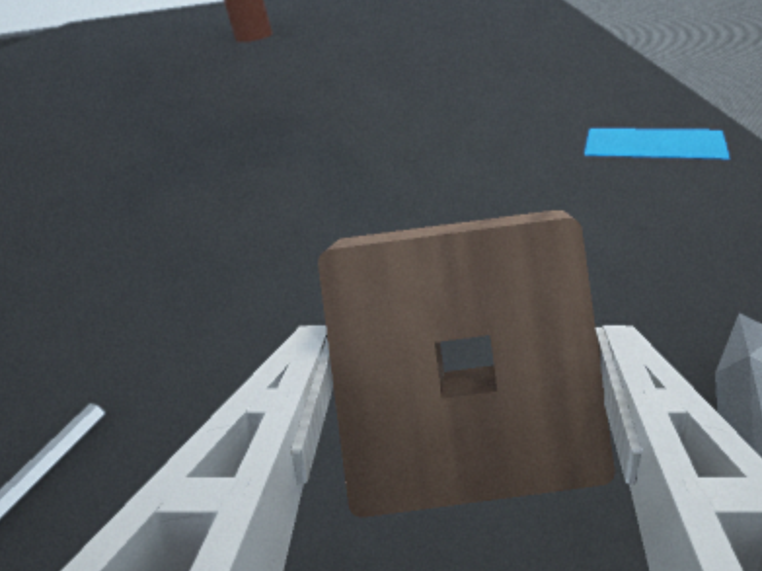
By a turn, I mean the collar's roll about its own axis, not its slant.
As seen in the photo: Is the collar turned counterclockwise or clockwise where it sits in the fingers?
Counterclockwise
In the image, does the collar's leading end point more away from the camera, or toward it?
Away
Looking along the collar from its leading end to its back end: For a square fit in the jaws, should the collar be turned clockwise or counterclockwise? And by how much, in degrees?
Counterclockwise, 8°
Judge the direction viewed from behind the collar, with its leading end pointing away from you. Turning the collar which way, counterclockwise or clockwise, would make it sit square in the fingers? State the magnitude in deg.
Clockwise, 8°
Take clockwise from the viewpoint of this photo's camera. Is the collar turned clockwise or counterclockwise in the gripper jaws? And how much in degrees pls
Counterclockwise, 8°
